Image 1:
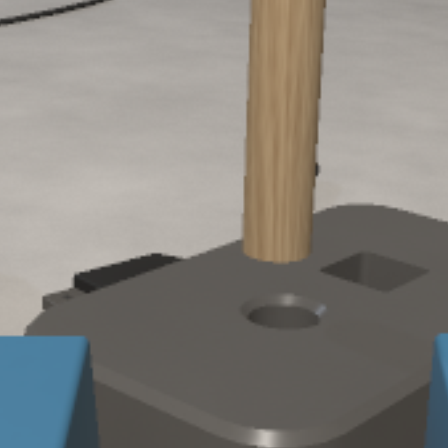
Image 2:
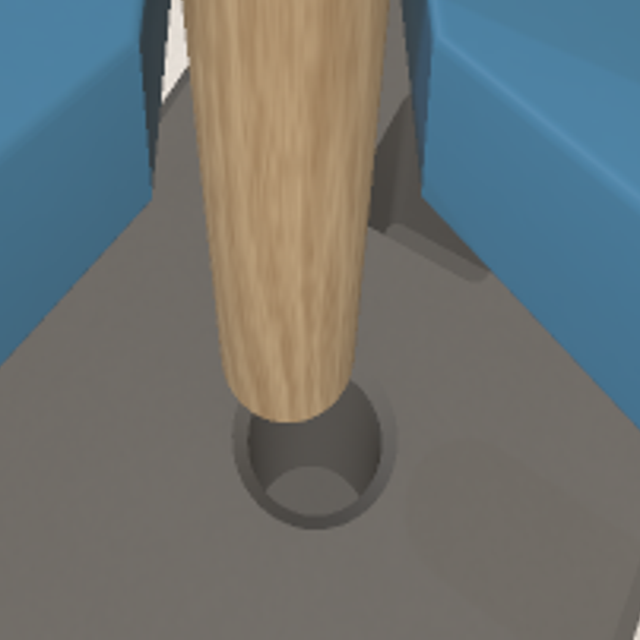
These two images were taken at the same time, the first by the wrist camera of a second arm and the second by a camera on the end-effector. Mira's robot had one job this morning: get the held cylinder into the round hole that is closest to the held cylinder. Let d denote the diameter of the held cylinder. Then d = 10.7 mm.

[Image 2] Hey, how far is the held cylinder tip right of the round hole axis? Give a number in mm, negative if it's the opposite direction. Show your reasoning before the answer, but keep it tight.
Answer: Tip at (287, 349), round hole at (315, 435)
Gap along the axis ≈ 8.4 mm
Pushed straight in, it lands at (288, 383)
Its miss has a component of 27.7 px left
Scale that way ≈ 11.95 px/mm
Offset = 27.7 / 11.95 = 2.3 mm
So: -2.3
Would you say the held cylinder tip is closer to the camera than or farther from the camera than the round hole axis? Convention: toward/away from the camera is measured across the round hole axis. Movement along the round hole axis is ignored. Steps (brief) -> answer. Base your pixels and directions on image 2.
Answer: Image 2: tip at (287, 349), round hole at (315, 435)
Image 1: tip at (276, 250), round hole at (284, 311)
Let g be the gap along the axis, d the offset away from image 2's camera, and s the offset to the right in image 2
s ≈ -2.3 mm
In image 2 it looks 5.9 mm out along the axis: 0.26 g + 0.96 d + 0.03 s = 5.9
In image 1 it looks 9.4 mm out along the axis: 0.92 g + 0.38 d - 0.06 s = 9.4
Solving: g = 8.4 mm, d = 3.9 mm
So: Farther
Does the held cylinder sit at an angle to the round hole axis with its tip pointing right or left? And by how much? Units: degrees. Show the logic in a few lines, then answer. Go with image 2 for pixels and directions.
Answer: Tip at (287, 349)
50 mm back along its center line: (286, 31)
If it were straight, that would be at (286, 31)
The difference has a component of 0.0 px left
At about 18.62 px/mm, that's 0.0 / 18.62 = 0.0 mm
Its tail end leans asin(0.0 / 50) = 0° that way
So: 0 degrees
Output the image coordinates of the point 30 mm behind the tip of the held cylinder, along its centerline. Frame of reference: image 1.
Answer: (285, 55)
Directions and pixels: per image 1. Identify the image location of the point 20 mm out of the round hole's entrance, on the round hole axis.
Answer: (290, 186)
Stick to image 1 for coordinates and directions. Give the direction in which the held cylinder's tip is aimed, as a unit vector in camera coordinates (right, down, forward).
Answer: [-0.04, 0.93, 0.36]
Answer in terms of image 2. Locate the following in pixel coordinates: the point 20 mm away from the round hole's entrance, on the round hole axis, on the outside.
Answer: (318, 352)
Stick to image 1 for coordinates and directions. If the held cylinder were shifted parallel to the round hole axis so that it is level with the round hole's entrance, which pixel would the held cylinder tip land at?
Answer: (274, 300)
